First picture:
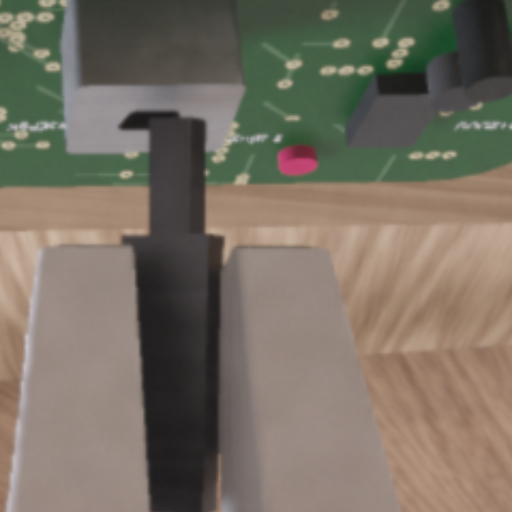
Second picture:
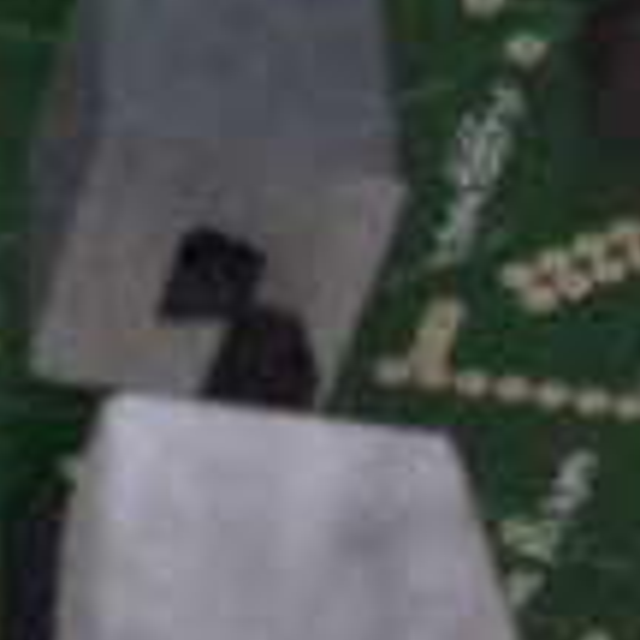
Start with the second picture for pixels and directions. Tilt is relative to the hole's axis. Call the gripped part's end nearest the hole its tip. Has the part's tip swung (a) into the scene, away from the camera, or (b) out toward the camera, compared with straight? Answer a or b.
a
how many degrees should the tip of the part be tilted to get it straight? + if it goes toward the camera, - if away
+7°
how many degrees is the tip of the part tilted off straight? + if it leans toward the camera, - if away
-7°
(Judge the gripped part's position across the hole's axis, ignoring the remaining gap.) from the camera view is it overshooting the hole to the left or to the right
to the right
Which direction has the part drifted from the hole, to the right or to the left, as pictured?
It has drifted to the right.
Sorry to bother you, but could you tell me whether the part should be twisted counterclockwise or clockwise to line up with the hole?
Clockwise
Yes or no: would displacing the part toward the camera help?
Yes
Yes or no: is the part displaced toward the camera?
No
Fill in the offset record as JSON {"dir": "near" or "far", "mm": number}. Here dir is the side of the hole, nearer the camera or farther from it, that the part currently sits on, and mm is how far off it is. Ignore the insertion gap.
{"dir": "far", "mm": 2}
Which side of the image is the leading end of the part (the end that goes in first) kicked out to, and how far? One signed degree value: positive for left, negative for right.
-20°
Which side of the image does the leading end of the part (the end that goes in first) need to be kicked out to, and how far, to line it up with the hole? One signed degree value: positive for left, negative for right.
20°
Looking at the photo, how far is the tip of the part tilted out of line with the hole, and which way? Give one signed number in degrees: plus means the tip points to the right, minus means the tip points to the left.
20°
